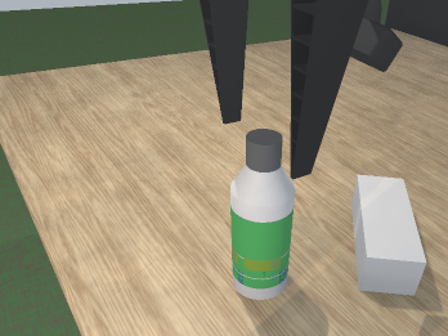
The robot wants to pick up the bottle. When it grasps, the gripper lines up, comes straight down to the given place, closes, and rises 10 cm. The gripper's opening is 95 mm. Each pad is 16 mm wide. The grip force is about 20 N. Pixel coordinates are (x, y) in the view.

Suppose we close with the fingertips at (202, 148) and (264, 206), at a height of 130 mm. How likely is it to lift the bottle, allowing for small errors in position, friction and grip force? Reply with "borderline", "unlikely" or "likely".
unlikely
